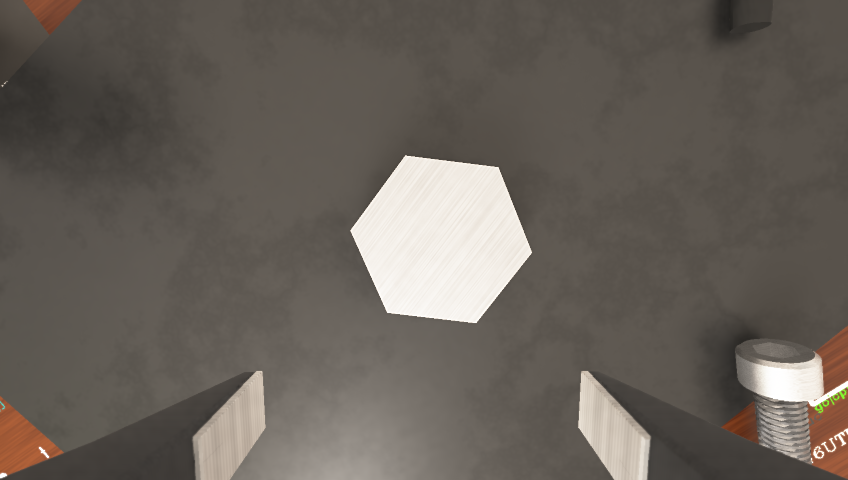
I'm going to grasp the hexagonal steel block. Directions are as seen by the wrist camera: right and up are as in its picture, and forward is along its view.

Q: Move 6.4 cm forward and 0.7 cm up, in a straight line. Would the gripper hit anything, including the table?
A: No

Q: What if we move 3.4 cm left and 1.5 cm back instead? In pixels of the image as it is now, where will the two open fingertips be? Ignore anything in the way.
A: (85, 428) and (458, 427)

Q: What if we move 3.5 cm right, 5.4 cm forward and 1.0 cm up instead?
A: (404, 318) and (606, 318)
